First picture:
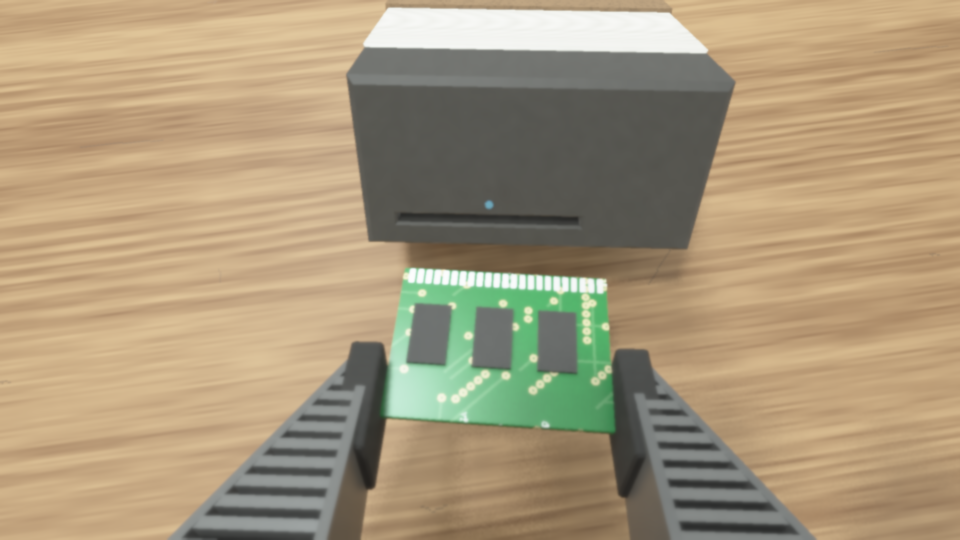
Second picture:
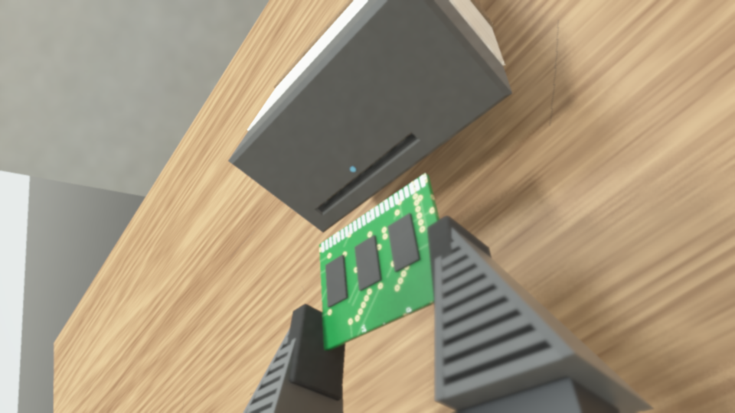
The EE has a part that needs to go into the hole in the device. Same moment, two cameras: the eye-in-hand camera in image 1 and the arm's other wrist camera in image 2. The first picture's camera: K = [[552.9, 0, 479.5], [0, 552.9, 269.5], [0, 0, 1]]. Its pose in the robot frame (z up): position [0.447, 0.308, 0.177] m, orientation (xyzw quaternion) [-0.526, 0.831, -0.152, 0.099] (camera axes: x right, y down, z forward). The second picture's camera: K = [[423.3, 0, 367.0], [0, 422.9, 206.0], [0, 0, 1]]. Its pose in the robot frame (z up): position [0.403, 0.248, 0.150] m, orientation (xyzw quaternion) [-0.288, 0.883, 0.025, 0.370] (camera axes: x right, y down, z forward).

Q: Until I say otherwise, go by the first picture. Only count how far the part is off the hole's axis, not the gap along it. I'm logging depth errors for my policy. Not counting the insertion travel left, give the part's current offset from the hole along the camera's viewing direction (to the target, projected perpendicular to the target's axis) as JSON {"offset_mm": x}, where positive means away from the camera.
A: {"offset_mm": 2.2}
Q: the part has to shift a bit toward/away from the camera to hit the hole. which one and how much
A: toward, 2.2 mm
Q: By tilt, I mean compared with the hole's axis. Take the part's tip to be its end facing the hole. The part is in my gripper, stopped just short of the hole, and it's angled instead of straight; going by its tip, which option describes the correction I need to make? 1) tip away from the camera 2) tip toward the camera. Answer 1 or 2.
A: 1
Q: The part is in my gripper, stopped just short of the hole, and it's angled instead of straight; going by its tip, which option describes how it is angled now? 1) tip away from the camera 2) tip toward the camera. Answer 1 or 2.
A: 2
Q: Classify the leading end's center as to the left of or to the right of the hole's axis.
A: Right
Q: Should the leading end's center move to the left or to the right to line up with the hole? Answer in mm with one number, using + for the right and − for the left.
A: -4.1
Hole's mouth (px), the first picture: (488, 220)
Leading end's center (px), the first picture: (504, 274)
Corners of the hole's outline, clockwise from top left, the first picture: (396, 213), (581, 218), (580, 227), (397, 222)
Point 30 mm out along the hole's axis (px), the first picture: (486, 292)
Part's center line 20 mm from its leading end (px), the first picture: (500, 352)
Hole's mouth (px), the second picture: (363, 177)
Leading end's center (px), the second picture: (368, 212)
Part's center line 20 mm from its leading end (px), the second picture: (376, 270)
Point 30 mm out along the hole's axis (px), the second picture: (350, 235)
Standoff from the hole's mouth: 20.7 mm
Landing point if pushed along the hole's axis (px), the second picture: (375, 174)
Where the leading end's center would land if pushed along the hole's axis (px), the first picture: (504, 227)
